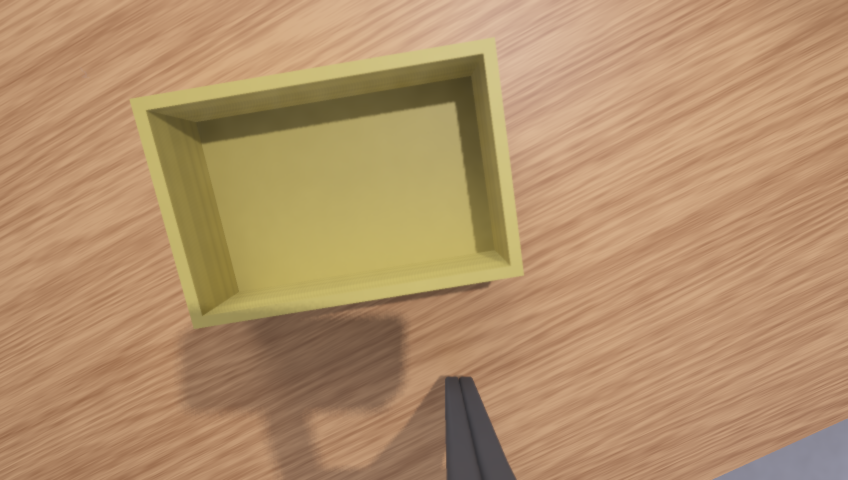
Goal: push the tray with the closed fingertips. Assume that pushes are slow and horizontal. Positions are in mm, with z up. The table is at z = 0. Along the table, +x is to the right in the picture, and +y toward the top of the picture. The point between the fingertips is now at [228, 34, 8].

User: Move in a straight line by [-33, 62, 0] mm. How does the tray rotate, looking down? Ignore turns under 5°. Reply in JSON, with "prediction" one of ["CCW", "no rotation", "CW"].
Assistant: {"prediction": "no rotation"}

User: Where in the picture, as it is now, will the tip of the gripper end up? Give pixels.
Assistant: [376, 239]

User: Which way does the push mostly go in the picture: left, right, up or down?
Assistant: up

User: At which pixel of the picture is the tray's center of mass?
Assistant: [346, 189]
